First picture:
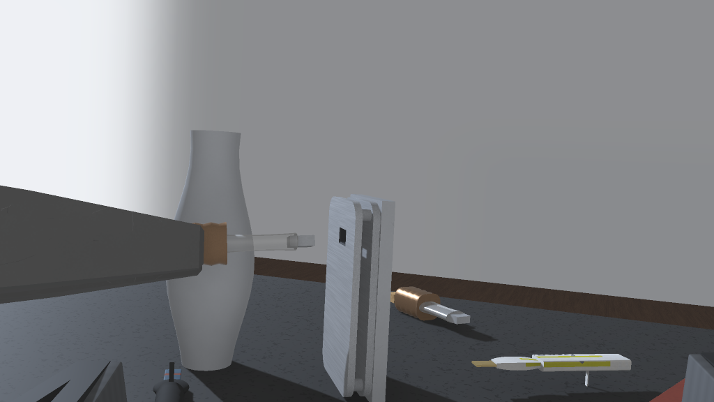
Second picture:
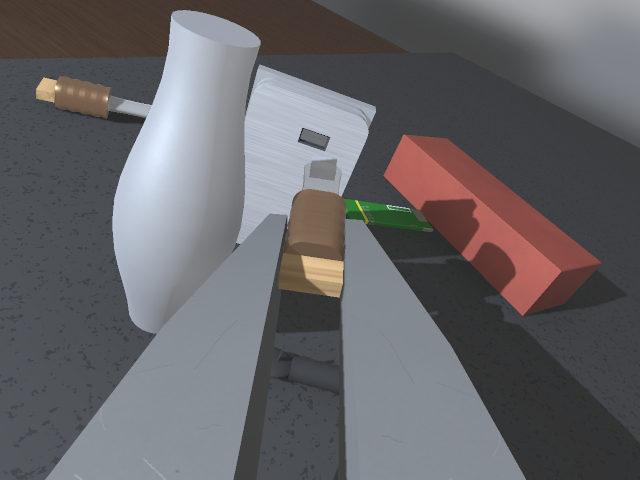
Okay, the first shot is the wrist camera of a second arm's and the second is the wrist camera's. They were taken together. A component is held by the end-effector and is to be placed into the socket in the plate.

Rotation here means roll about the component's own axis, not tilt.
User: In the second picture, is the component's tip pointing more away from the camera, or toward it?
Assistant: away
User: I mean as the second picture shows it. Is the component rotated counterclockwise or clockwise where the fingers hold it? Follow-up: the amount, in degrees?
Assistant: clockwise, 4°
